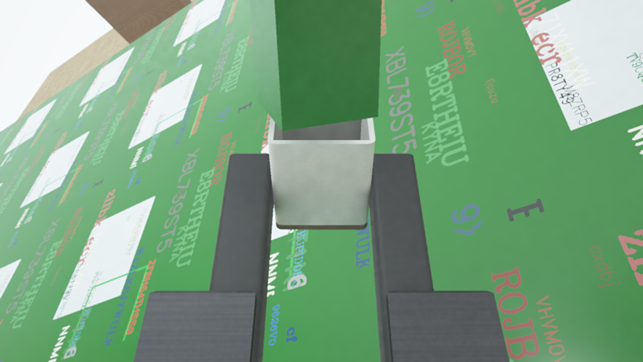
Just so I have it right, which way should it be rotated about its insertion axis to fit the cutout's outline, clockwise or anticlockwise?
Clockwise
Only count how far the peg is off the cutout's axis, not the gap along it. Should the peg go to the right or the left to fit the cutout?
It should go to the right.
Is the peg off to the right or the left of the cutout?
It's off to the left.
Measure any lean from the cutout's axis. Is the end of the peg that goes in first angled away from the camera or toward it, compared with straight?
toward
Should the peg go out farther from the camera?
Yes
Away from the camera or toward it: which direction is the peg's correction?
Away from the camera.
